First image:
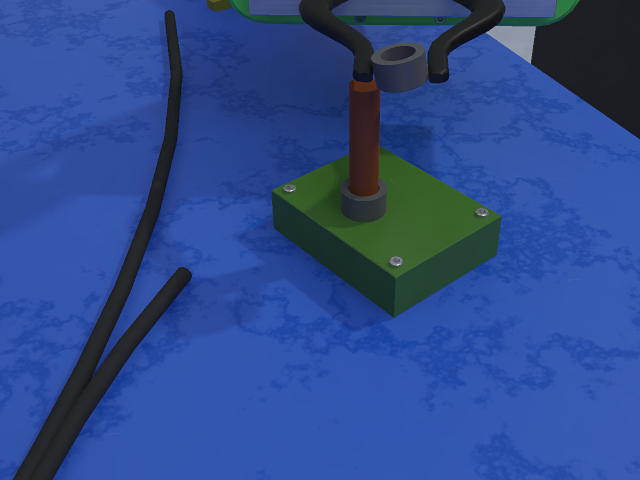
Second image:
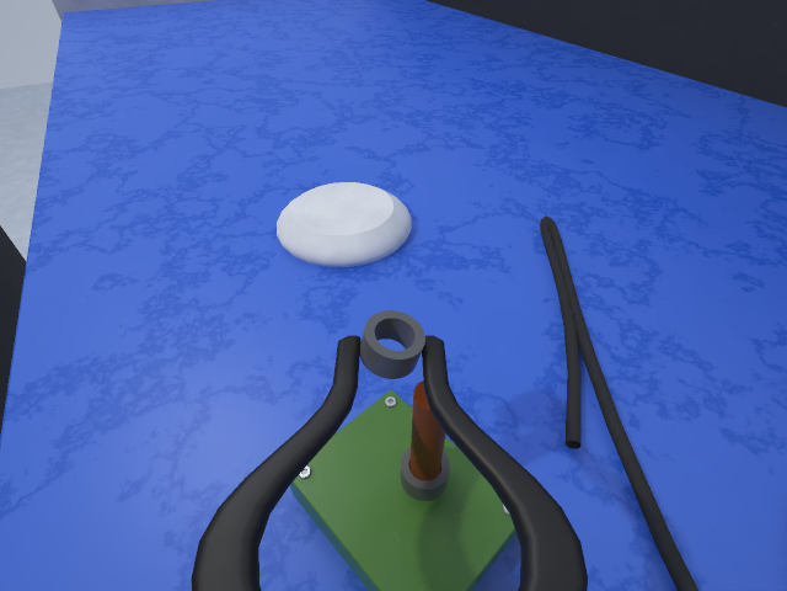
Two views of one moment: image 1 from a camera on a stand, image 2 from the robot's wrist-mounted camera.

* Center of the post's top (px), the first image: (364, 84)
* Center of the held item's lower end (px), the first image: (402, 81)
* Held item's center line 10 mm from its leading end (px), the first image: (397, 54)
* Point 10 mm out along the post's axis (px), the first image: (364, 58)
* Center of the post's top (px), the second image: (432, 394)
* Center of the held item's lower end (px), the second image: (388, 354)
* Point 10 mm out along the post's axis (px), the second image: (434, 374)
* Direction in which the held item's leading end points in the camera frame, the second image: [-0.19, 0.69, 0.70]
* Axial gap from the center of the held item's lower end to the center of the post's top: 6.7 mm
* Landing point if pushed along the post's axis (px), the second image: (388, 368)
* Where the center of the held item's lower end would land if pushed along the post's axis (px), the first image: (401, 98)
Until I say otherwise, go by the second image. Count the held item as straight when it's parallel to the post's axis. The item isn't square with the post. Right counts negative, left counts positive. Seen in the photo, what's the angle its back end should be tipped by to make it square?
11°
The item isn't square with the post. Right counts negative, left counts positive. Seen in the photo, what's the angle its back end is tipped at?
-11°
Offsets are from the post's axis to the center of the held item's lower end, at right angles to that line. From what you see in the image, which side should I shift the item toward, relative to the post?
The right
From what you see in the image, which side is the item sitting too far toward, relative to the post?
The left
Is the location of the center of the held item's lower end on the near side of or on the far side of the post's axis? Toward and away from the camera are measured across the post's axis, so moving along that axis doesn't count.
Far side
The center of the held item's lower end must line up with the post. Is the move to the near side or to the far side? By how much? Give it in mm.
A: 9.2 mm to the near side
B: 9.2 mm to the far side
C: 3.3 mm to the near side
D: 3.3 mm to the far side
A
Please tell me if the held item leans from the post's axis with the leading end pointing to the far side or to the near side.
Far side
